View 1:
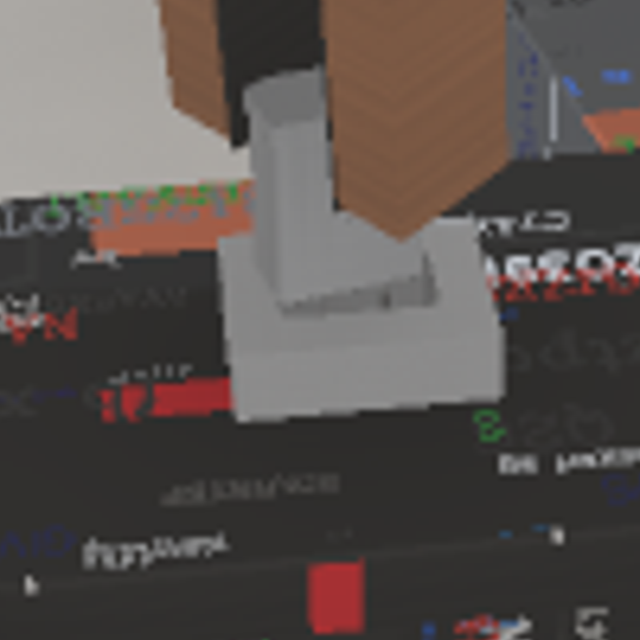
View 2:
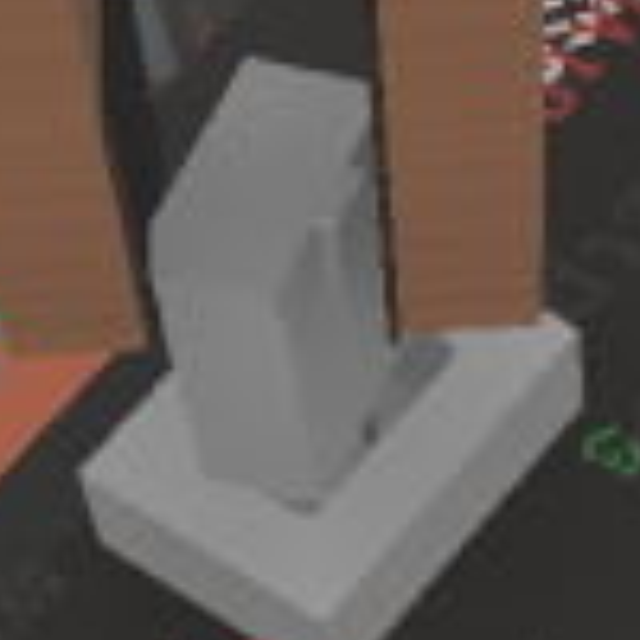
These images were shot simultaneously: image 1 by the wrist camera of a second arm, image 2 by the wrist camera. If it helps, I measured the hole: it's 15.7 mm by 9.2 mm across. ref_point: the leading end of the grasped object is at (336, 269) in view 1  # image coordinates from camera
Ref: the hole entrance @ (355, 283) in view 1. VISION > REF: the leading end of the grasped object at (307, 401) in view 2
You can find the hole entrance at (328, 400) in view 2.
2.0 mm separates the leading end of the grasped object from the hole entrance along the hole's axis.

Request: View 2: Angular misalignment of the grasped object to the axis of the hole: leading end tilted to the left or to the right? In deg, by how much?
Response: 1° right

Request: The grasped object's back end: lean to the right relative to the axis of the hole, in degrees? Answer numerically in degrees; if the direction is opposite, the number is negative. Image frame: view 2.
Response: -1

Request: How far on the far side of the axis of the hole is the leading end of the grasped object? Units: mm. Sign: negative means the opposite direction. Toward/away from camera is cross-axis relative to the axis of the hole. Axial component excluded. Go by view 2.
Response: -1.3

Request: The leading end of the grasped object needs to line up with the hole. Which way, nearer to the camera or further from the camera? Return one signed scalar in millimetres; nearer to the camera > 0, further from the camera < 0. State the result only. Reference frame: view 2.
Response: -1.3

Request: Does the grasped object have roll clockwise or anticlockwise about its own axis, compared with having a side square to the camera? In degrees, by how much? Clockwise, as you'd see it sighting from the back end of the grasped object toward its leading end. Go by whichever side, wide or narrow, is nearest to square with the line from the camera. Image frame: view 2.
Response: 33° clockwise

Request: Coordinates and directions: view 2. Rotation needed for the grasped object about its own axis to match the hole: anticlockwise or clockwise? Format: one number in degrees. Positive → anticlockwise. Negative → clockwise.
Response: -15

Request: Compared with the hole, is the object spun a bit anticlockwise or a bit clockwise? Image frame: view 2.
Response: anticlockwise

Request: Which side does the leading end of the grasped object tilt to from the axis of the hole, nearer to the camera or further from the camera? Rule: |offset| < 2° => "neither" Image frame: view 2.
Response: nearer

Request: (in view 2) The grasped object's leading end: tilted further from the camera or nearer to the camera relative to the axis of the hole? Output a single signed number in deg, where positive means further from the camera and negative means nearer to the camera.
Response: -4

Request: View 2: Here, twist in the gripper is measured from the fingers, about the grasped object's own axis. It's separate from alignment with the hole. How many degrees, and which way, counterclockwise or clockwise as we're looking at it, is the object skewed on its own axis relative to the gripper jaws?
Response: 24 degrees clockwise

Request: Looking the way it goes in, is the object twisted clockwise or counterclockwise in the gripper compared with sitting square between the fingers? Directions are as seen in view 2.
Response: It's twisted clockwise in the gripper.

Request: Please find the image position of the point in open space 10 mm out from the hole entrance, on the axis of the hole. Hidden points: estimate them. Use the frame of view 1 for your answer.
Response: (353, 201)

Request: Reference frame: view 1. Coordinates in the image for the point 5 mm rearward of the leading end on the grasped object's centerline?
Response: (337, 226)

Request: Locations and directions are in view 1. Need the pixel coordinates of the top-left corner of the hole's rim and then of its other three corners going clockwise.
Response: (273, 263), (427, 250), (440, 305), (281, 319)

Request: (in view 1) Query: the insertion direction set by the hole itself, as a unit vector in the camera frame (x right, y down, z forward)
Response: [0.02, 0.77, 0.64]

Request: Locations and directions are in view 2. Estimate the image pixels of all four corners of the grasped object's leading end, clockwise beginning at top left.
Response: (292, 298), (415, 327), (322, 510), (196, 477)

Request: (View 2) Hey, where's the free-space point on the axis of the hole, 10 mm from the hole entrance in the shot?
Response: (311, 302)

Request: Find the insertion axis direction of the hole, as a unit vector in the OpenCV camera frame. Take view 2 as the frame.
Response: [0.13, 0.47, 0.87]

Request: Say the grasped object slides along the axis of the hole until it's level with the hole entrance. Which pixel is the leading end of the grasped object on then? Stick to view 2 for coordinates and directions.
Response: (310, 420)

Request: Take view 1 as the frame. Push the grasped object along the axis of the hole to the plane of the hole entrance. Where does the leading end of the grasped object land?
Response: (337, 285)
